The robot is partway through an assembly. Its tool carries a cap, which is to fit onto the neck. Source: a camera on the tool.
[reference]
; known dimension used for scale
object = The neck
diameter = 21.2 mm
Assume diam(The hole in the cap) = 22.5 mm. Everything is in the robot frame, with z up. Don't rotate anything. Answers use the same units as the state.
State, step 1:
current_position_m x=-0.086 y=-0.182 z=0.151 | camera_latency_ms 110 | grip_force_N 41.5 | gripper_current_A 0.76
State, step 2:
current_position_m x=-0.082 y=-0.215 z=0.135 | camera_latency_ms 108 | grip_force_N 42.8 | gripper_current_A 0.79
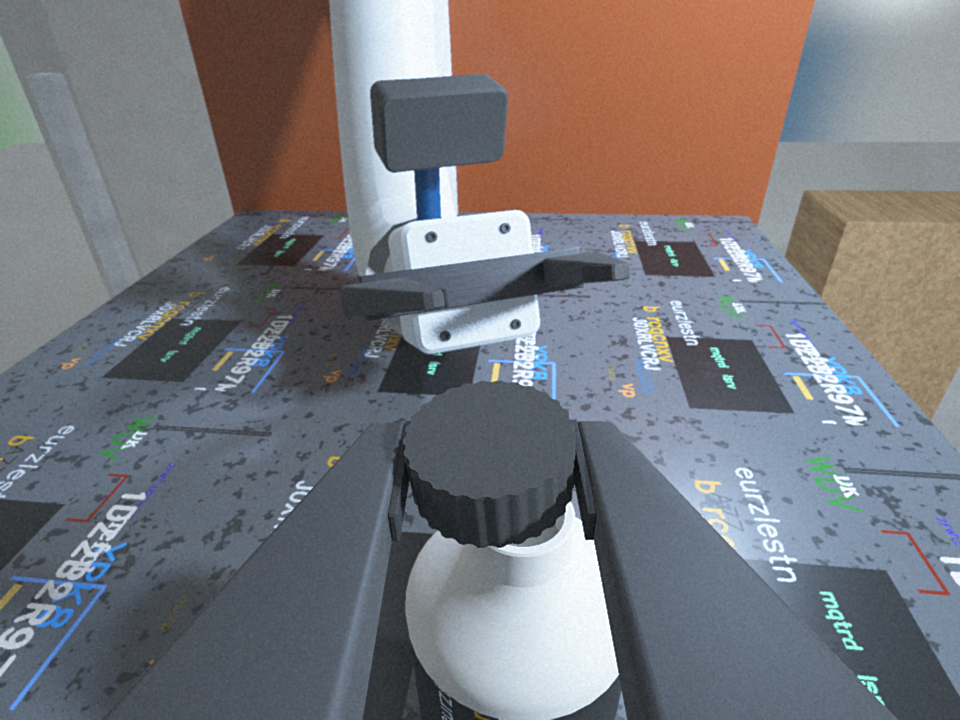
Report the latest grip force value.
42.8 N
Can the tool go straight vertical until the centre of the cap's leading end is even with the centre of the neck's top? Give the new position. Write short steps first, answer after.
Now at x=-0.082 y=-0.215 z=0.135
Move by x=0.000 y=0.000 z=-0.016
x: -0.082 + 0.000 = -0.082
y: -0.215 + 0.000 = -0.215
z: 0.135 - 0.016 = 0.119
Final answer: x=-0.082 y=-0.215 z=0.119
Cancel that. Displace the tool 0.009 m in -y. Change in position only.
x=0.000 y=-0.009 z=0.000
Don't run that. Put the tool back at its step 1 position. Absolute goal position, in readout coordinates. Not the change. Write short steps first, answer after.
Now at x=-0.082 y=-0.215 z=0.135
Move by x=-0.004 y=0.033 z=0.016
x: -0.082 - 0.004 = -0.086
y: -0.215 + 0.033 = -0.182
z: 0.135 + 0.016 = 0.151
Final answer: x=-0.086 y=-0.182 z=0.151
